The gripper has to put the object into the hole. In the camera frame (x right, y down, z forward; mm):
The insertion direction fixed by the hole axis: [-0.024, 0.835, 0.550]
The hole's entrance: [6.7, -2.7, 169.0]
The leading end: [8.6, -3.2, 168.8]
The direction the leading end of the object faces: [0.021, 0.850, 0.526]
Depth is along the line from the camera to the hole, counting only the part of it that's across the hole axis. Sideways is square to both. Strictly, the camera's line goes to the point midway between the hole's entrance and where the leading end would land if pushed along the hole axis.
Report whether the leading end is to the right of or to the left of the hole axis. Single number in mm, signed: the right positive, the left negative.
+2

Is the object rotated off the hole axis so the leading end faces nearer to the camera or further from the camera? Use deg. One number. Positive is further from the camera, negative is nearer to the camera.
-1.4

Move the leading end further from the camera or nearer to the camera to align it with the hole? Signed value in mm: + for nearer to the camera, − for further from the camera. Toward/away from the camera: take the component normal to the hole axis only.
0

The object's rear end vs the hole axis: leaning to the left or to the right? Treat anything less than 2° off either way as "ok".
left
